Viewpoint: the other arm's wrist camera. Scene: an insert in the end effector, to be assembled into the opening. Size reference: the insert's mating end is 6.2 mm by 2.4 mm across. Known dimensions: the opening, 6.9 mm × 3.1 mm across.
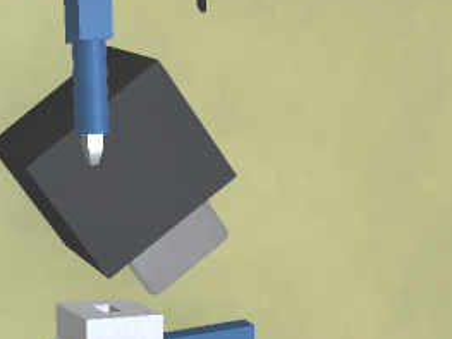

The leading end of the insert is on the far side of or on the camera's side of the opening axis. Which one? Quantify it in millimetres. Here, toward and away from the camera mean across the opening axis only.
1 mm to the camera's side

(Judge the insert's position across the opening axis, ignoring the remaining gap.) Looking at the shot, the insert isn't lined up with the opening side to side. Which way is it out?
Left

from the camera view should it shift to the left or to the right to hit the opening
to the right

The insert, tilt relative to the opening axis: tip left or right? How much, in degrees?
1° right

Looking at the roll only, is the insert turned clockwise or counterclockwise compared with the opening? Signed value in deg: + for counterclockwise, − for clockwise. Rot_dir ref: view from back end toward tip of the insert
-8

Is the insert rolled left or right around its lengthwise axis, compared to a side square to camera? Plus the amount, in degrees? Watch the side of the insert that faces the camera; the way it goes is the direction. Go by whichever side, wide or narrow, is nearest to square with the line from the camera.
11° right

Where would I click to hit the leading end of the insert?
[93, 164]

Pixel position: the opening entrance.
[107, 308]

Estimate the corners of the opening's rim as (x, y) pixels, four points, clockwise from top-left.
[92, 305], [109, 304], [122, 311], [105, 312]

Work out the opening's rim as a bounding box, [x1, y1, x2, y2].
[92, 304, 122, 312]

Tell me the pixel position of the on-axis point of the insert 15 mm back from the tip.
[89, 76]

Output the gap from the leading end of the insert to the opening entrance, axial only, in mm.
25
